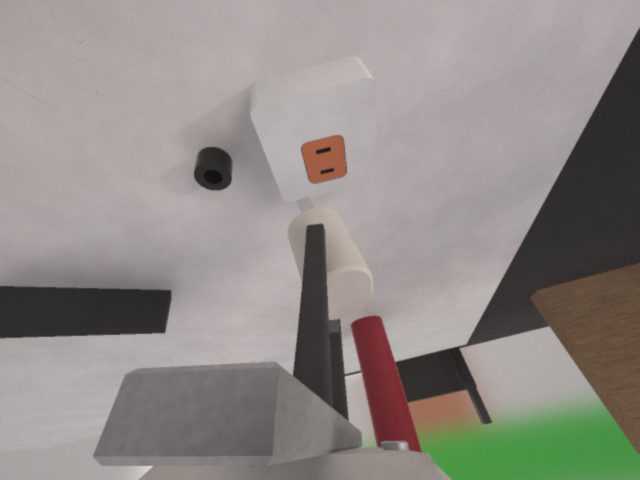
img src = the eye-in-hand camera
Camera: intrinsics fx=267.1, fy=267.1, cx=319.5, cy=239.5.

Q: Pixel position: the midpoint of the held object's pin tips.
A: (305, 209)
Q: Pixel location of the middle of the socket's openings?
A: (325, 161)
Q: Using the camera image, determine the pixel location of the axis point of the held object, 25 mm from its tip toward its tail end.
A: (320, 244)
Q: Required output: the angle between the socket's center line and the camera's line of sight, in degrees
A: 38 deg
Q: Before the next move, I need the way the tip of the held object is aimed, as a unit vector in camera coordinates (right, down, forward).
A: [-0.28, -0.66, 0.69]
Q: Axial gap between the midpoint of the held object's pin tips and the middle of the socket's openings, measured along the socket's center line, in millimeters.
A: 22.2 mm
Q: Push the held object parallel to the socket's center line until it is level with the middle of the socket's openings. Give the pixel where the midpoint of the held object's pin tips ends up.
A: (300, 179)
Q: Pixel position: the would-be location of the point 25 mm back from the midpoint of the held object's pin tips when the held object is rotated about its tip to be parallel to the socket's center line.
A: (313, 251)
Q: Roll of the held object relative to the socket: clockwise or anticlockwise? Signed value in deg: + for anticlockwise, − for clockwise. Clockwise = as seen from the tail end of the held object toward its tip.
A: 0
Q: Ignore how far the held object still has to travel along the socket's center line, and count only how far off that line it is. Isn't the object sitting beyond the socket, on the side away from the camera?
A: Yes
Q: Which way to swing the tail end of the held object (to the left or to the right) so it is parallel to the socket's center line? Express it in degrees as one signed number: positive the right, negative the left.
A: -8
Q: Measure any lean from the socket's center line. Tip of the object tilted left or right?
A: Left
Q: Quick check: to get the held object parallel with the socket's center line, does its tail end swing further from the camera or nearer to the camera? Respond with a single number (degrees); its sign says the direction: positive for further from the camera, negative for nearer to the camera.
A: 7
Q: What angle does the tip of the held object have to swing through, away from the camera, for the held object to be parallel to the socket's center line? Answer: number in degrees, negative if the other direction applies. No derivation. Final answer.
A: -7
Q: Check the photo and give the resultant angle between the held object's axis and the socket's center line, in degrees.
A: 11 deg
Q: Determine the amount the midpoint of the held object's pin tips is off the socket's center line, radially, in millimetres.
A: 16.5 mm
